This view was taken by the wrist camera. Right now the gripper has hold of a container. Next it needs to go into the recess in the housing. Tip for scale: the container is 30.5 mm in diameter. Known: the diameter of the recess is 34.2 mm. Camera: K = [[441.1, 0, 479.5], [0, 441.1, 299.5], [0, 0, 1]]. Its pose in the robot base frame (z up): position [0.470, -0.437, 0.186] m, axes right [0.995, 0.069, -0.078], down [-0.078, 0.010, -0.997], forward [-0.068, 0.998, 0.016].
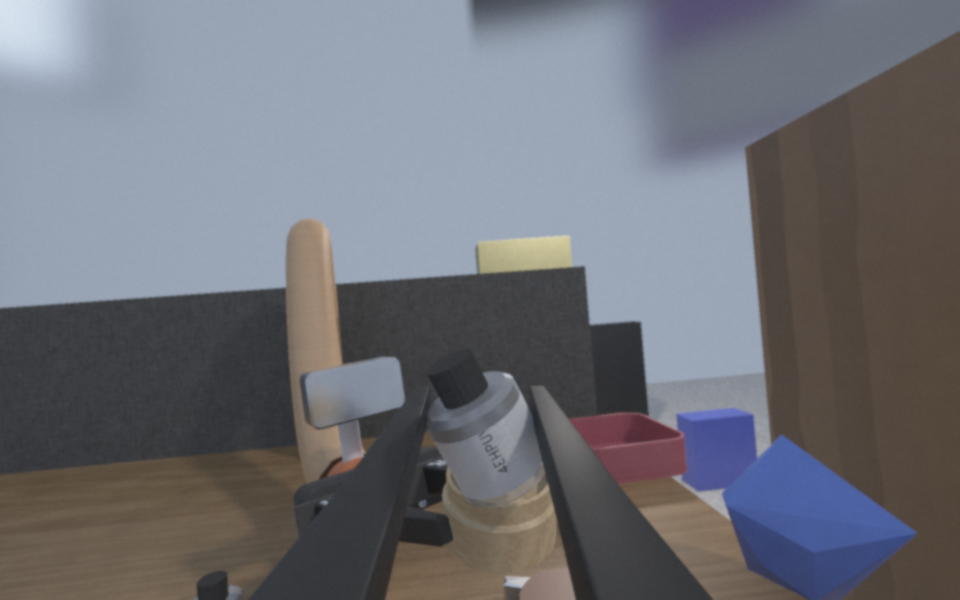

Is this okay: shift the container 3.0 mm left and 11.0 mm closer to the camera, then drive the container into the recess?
No. That move goes the wrong way. Swing the container's back end 26° right, pivoting on its leading end. Shift the container 3.0 mm left and 11.0 mm farther from the camera. Then slide it straight in.

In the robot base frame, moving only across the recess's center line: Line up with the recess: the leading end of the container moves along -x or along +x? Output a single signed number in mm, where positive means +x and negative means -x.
-2.9

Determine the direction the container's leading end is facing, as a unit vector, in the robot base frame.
[0.35, 0.22, -0.91]

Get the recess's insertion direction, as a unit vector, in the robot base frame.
[-0.09, 0.21, -0.97]

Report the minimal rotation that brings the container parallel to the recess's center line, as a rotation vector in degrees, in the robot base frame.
[-1, 25, 6]

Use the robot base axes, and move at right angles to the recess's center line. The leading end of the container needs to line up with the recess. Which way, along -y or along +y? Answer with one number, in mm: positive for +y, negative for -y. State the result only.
10.7
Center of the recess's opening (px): (499,471)
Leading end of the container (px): (508,475)
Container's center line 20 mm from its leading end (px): (481,423)
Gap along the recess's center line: 5.9 mm
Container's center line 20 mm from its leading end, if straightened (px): (509,417)
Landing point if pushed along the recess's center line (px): (508,491)
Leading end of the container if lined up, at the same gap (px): (499,456)
